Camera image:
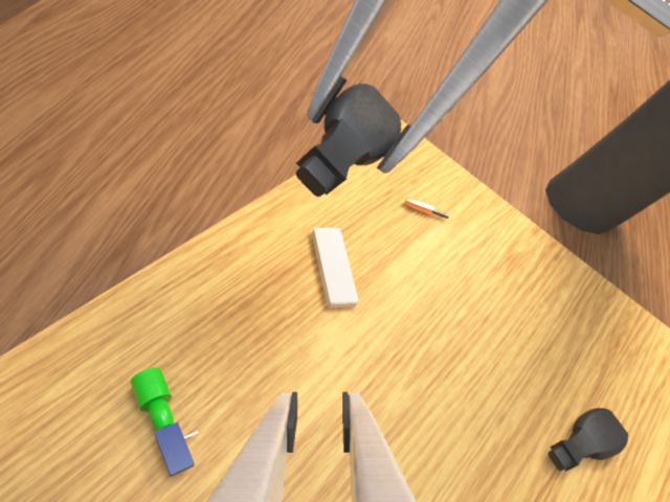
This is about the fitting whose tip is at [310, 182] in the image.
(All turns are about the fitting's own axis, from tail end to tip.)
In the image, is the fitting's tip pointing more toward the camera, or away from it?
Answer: Toward
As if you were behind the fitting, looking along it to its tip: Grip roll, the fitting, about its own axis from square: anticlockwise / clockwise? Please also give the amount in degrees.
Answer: 15.0° anticlockwise
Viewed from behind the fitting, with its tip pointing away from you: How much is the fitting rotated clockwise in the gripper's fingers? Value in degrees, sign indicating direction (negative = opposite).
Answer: -15.0
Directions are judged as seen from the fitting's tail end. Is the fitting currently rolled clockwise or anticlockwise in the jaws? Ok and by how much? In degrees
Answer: 15.0° anticlockwise
